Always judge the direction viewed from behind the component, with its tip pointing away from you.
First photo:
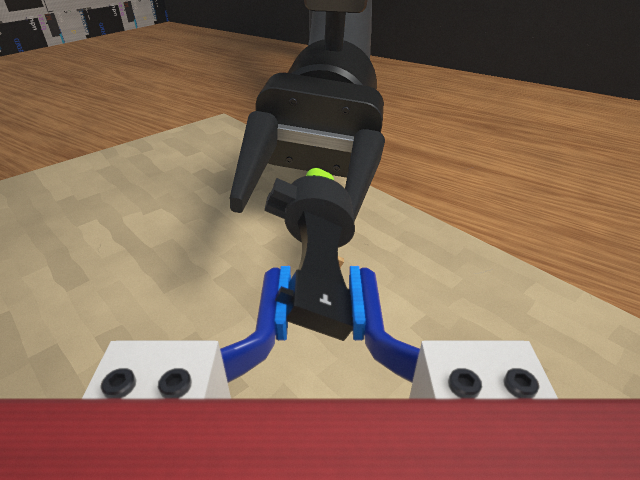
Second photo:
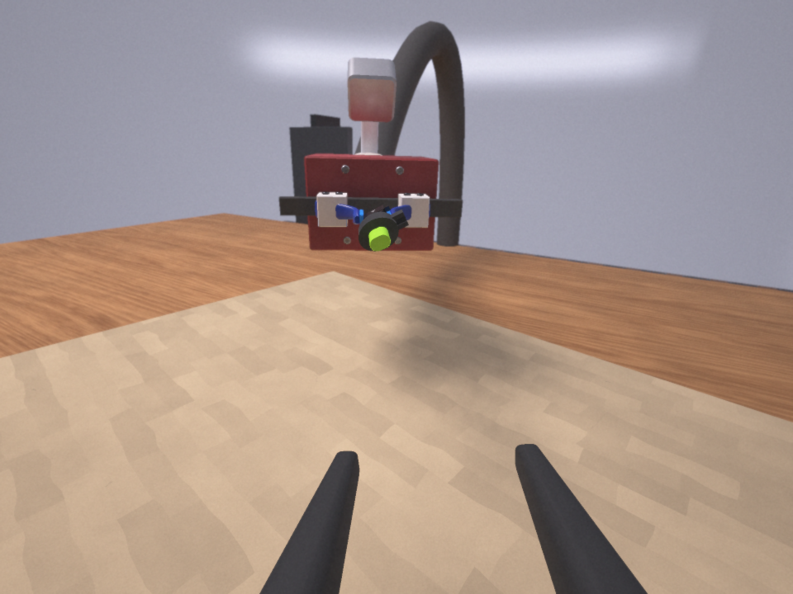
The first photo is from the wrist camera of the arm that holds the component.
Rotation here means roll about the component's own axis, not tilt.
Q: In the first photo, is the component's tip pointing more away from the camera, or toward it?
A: Away
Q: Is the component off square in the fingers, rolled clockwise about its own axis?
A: Yes
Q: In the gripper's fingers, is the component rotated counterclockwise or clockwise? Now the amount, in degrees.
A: 27° clockwise
